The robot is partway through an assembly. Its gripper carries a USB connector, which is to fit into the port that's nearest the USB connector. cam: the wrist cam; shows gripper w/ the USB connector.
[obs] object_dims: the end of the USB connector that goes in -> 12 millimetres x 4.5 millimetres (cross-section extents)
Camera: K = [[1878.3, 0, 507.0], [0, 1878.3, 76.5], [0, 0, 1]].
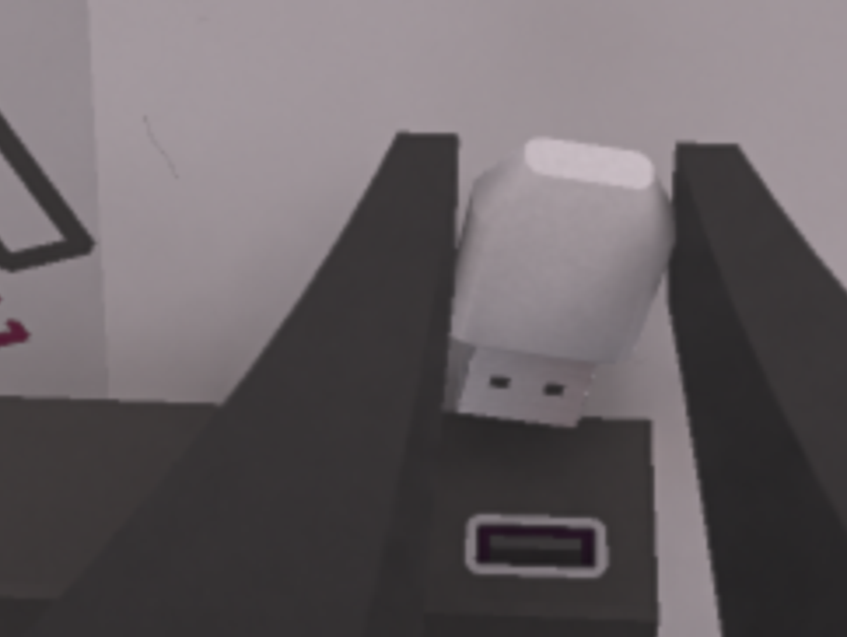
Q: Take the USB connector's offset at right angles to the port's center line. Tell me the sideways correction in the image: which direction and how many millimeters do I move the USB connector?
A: Right, 2.8 mm
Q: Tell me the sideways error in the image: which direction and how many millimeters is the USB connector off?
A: Left, 2.8 mm
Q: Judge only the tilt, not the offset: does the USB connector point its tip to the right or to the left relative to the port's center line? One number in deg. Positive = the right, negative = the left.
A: -9
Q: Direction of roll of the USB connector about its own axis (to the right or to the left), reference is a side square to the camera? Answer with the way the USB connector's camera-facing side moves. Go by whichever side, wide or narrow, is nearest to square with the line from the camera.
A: right
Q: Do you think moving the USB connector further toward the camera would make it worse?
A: No
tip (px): (516, 402)
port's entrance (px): (536, 545)
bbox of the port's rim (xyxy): [474, 522, 597, 569]
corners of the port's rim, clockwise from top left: (476, 522), (596, 527), (597, 569), (474, 565)
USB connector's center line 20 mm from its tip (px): (556, 271)
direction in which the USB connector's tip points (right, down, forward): [-0.18, 0.72, 0.67]
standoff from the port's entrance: 19.0 mm
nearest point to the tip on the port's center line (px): (543, 434)
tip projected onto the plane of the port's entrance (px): (511, 514)
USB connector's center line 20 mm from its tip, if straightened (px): (522, 267)
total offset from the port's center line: 4.6 mm
